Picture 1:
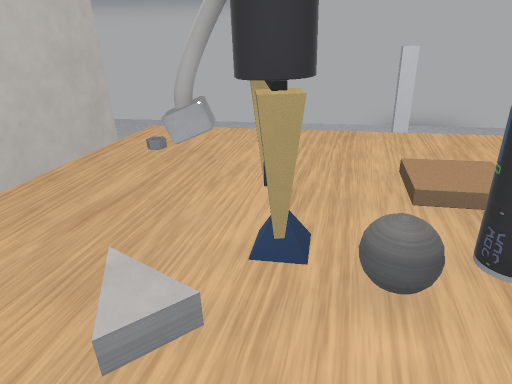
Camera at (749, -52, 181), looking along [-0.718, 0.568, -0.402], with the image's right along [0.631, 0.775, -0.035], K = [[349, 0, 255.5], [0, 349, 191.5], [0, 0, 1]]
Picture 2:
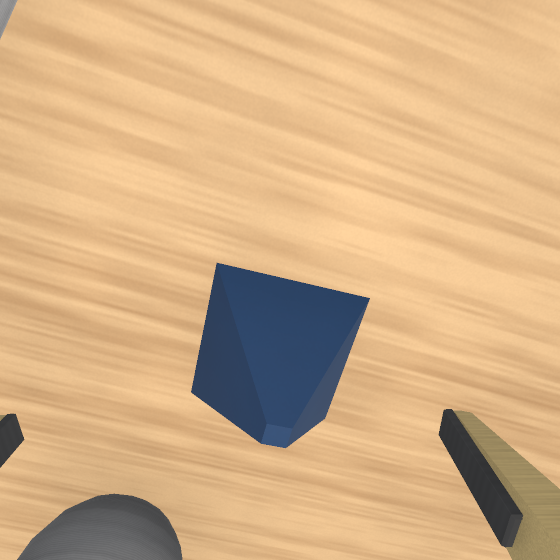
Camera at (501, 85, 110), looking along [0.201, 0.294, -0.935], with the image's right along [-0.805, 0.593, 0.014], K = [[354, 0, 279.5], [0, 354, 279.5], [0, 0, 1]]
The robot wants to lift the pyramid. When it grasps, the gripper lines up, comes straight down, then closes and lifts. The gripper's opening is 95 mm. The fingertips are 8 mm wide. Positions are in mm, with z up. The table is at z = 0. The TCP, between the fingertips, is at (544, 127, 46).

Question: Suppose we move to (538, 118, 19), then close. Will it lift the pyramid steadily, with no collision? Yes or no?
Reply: No

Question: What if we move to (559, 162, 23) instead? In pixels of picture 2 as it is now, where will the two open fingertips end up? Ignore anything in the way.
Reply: (126, 462) and (419, 459)

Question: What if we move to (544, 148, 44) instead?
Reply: (94, 474) and (475, 469)
